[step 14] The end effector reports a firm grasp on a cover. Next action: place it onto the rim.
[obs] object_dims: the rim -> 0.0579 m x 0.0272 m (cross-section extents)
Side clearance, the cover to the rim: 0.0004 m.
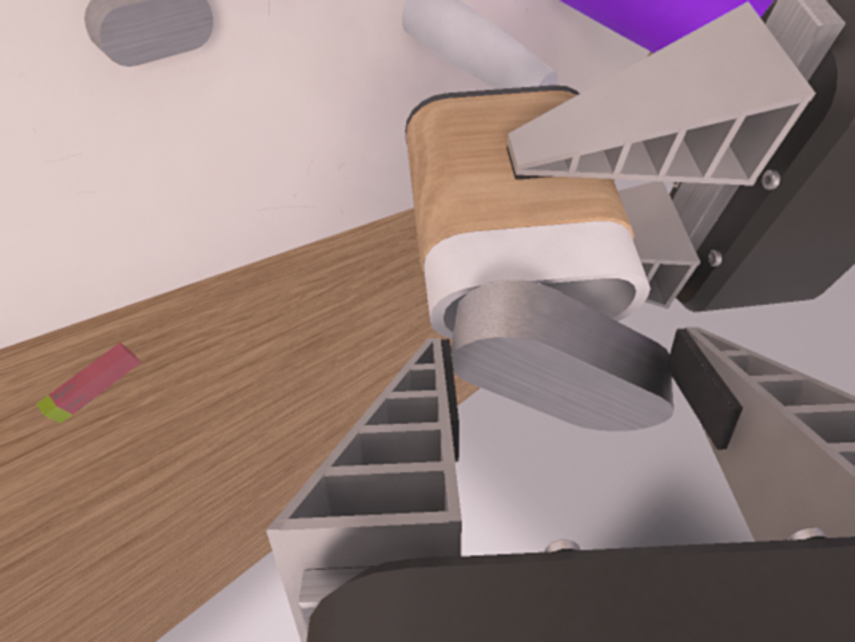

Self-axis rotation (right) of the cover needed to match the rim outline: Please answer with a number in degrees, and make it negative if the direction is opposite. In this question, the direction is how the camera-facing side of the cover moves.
-31
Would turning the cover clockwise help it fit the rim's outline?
No.
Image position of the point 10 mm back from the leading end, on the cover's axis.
(563, 371)
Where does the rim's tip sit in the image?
(539, 309)
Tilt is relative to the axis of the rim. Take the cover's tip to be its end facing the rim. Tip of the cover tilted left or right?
Right
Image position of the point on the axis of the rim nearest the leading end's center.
(545, 335)
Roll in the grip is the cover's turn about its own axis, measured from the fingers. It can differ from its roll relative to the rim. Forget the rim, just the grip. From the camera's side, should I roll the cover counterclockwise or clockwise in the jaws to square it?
counterclockwise
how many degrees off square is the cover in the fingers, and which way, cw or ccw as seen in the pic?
31° cw
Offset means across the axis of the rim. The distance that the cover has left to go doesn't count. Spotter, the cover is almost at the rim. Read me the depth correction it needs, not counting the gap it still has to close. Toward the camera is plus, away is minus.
+3 mm
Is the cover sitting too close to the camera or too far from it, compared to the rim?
Too far
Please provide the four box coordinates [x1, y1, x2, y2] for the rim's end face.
[430, 273, 649, 339]
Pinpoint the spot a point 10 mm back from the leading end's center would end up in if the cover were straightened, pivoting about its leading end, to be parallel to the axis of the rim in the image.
(574, 371)
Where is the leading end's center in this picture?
(565, 337)
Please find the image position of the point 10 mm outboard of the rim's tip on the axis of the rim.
(546, 342)
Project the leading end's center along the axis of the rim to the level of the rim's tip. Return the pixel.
(558, 310)
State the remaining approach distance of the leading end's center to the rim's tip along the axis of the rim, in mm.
8 mm
